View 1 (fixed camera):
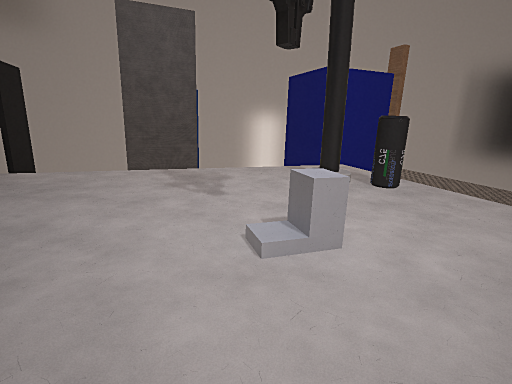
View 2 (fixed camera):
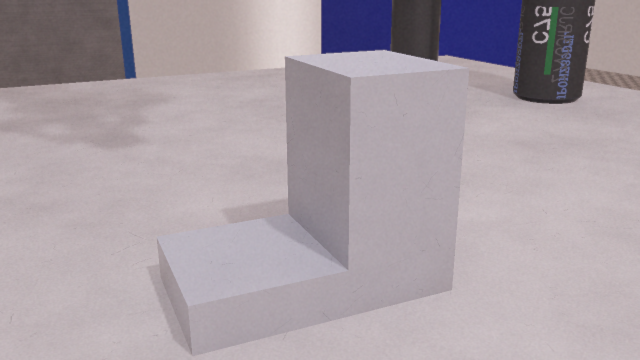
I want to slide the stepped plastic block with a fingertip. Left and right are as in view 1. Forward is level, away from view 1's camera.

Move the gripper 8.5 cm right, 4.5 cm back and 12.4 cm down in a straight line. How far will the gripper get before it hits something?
All the way
